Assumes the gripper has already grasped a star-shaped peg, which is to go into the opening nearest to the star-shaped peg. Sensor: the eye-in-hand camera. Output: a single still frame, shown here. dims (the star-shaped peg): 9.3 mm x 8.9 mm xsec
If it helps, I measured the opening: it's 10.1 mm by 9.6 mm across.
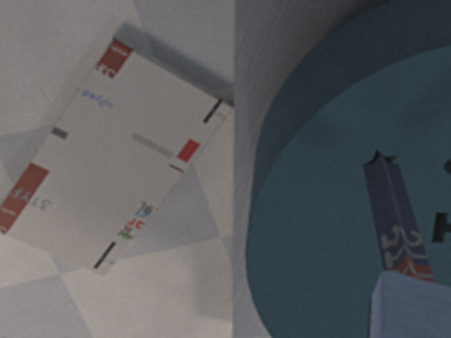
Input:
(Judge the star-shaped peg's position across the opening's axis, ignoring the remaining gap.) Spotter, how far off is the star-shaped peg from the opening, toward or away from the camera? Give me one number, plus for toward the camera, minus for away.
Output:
+2.9 mm

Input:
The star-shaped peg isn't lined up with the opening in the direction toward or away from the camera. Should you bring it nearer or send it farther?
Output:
Farther

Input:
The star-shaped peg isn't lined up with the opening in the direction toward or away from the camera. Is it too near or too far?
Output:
Too near

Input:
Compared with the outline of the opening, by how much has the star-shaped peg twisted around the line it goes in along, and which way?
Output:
Clockwise, 12°.

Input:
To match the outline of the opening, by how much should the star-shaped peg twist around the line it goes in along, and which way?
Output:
Anticlockwise, 12°.

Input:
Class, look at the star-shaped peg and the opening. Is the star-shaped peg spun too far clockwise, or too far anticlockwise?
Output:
clockwise

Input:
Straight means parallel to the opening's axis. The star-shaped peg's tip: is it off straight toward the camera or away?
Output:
Away, by 5°.
